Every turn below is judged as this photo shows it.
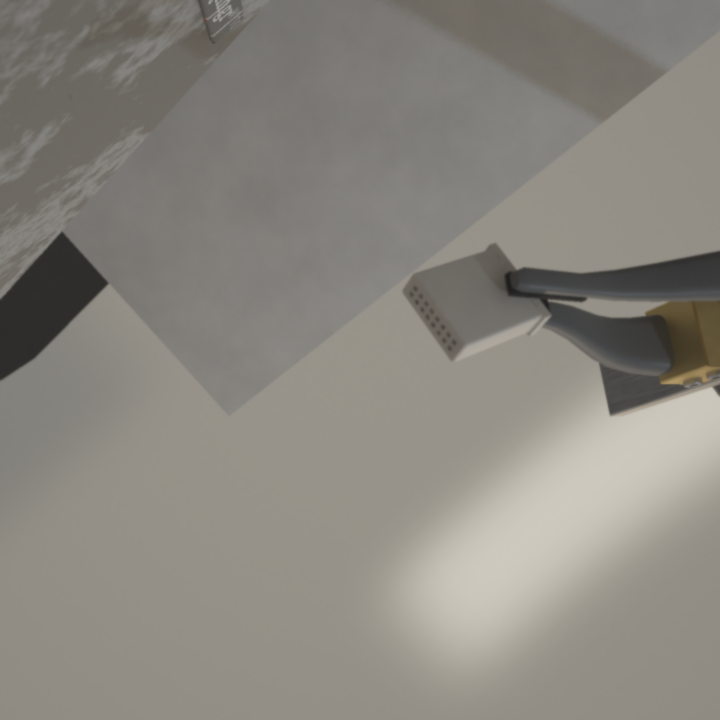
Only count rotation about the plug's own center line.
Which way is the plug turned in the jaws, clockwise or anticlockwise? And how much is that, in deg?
17° anticlockwise
